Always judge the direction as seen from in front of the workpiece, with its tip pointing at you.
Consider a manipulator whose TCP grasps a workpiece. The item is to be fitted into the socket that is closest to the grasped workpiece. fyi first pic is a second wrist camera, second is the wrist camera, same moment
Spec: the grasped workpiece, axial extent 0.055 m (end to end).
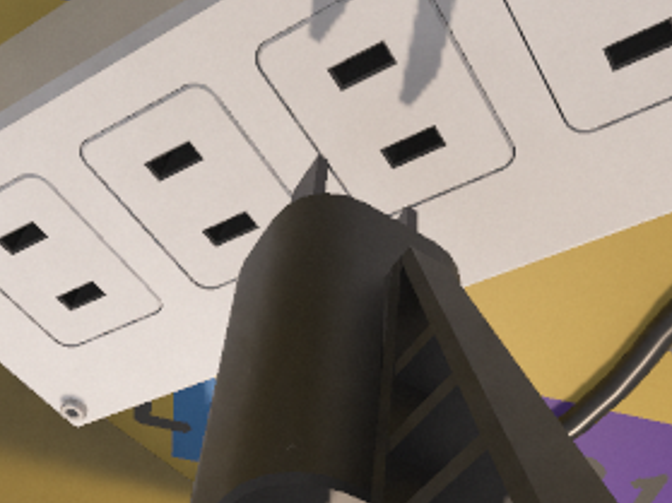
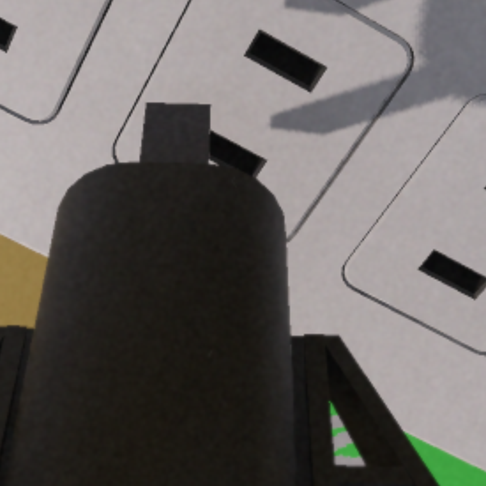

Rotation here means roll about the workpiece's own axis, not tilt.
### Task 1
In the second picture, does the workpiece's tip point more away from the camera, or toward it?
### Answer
Away
